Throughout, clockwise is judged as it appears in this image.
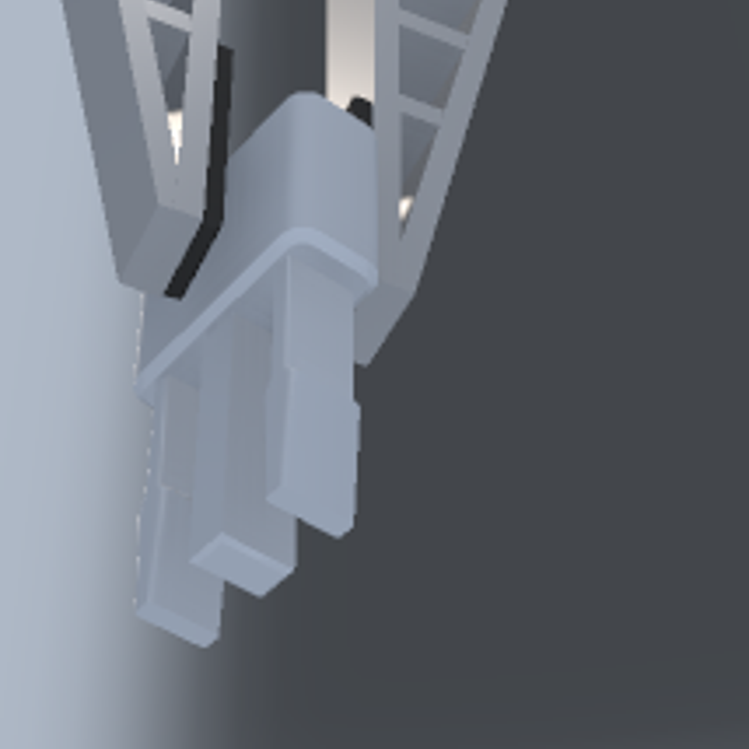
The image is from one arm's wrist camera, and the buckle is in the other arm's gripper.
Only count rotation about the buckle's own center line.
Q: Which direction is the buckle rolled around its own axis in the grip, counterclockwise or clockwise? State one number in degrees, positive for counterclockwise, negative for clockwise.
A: -14
